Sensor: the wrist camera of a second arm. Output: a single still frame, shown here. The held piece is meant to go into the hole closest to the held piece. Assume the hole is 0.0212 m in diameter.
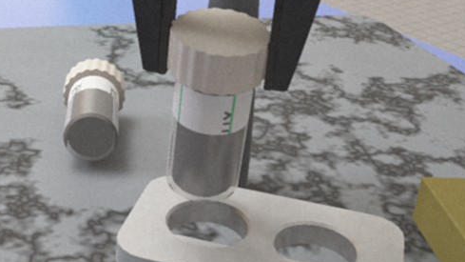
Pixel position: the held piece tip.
(201, 181)
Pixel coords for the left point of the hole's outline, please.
(168, 217)
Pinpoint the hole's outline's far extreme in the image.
(210, 201)
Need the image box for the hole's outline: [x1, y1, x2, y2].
[168, 200, 248, 245]
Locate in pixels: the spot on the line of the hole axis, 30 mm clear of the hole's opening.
(219, 119)
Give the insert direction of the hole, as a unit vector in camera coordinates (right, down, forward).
[-0.08, 0.91, 0.41]
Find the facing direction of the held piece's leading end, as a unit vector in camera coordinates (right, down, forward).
[-0.09, 0.84, 0.54]
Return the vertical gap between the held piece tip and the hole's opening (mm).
8.1 mm
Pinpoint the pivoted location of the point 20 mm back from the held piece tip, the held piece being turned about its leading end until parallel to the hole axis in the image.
(208, 113)
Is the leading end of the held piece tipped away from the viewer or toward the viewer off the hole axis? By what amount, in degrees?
away, 8.6°
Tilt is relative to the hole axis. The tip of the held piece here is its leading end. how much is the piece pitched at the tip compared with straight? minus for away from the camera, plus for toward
-8.6°
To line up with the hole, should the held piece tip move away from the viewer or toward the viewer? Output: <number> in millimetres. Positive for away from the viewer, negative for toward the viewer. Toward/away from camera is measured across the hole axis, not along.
-6.8
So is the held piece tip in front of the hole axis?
no
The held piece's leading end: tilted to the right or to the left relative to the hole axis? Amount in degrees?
left, 1.3°
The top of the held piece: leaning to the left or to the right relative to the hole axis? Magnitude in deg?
right, 1.3°
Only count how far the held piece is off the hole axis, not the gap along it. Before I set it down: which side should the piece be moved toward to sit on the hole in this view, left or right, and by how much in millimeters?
Right, 2.8 millimeters
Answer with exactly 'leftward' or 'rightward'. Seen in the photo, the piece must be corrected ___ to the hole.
rightward
